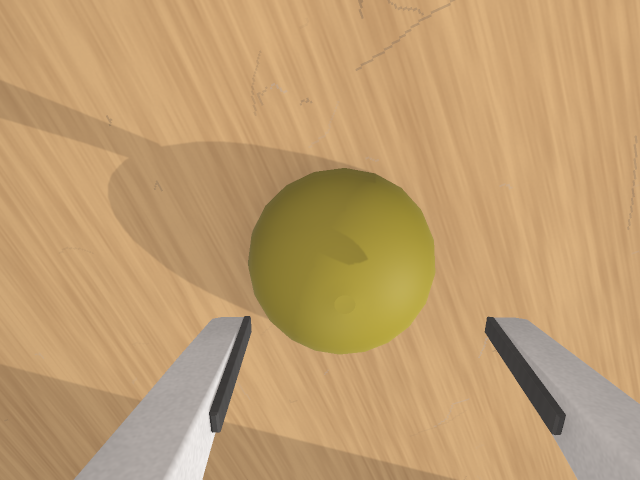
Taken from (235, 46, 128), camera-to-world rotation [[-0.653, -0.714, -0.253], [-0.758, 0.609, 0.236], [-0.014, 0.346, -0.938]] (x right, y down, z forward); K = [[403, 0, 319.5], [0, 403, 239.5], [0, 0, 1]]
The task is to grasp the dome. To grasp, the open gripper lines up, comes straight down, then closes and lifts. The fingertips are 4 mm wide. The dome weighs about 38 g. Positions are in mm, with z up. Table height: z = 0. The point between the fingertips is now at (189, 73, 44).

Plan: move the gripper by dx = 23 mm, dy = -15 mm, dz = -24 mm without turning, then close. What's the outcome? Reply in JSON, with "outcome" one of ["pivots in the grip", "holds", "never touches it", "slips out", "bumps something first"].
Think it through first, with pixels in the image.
Open fingertips: (248, 189) and (453, 189)
Their height above the table: 19 mm
Way in: clear.
Between the pads: nothing. They close 2 mm to the side of it.
Answer: {"outcome": "never touches it"}
